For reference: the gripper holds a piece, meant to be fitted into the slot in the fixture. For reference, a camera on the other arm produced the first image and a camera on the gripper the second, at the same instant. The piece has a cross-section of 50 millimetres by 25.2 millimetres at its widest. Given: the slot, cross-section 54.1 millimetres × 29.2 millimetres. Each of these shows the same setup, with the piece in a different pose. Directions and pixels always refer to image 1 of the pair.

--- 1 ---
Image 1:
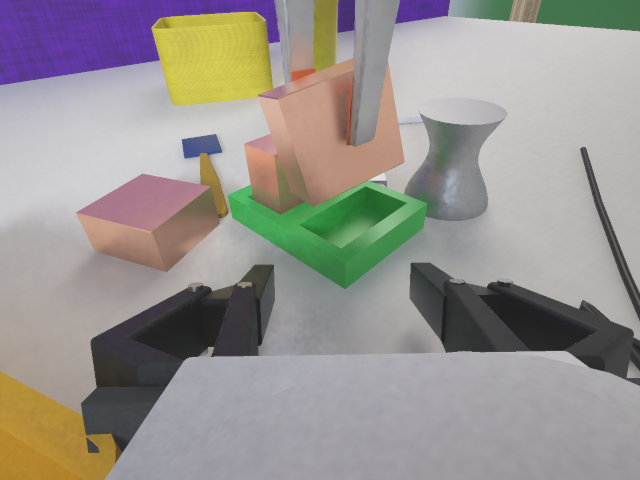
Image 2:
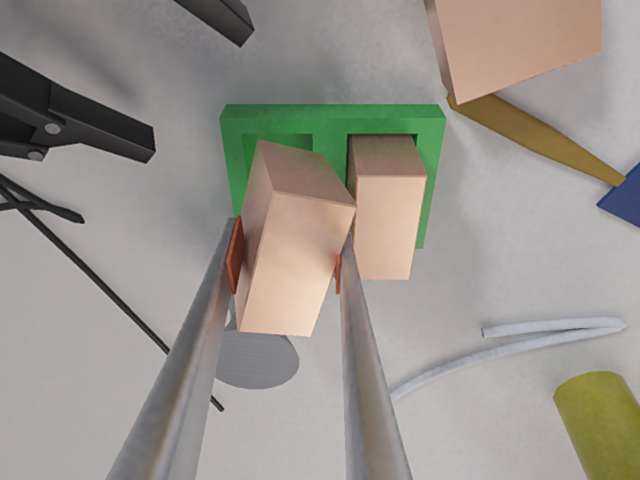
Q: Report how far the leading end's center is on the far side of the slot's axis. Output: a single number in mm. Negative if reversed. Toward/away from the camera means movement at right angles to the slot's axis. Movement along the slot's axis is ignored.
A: -5.3

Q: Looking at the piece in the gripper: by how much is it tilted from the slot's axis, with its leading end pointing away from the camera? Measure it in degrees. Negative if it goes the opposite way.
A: -3

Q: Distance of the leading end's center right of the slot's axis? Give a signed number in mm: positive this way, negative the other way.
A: -4.2

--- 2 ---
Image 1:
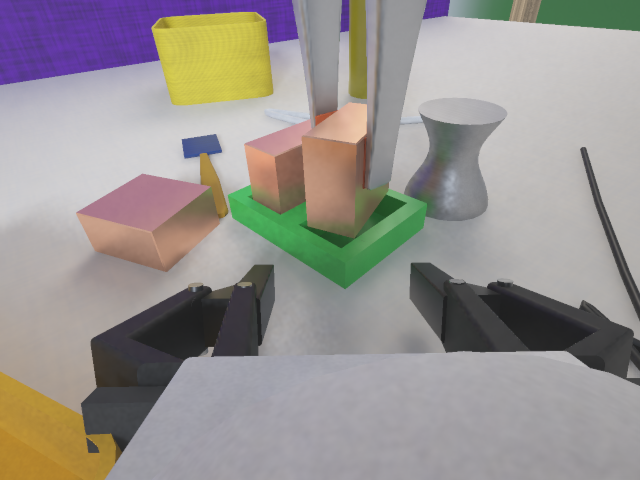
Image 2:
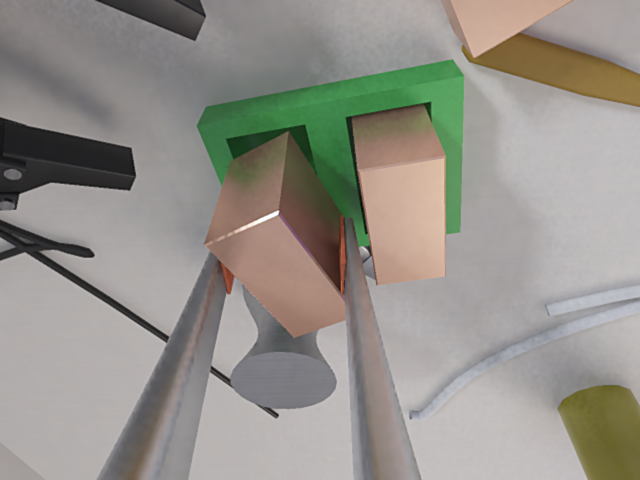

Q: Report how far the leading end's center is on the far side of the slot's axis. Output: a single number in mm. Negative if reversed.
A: 3.6

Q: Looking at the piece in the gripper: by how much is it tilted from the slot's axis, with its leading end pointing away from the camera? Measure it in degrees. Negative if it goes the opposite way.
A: 0

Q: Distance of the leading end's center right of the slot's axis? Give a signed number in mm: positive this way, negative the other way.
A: -2.3

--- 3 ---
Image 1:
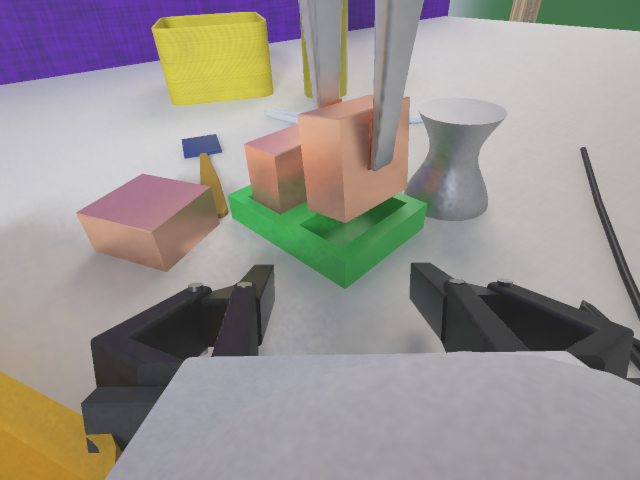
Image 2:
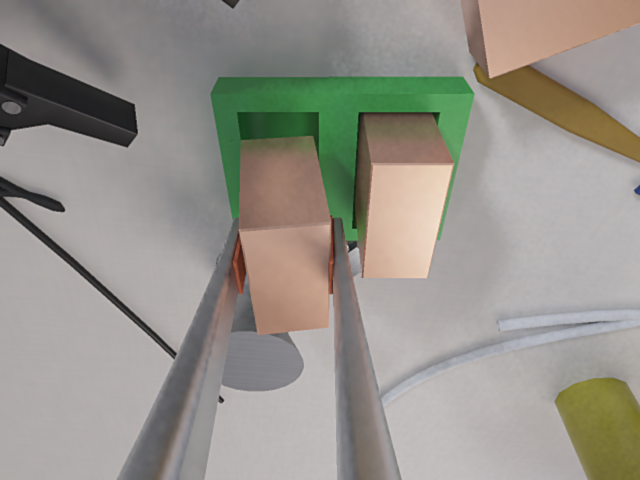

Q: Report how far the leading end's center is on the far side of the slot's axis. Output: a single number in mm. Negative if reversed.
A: 2.7

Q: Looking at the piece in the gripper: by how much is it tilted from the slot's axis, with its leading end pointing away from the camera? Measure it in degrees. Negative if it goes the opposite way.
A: -7

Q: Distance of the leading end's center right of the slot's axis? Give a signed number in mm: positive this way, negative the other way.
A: 2.2
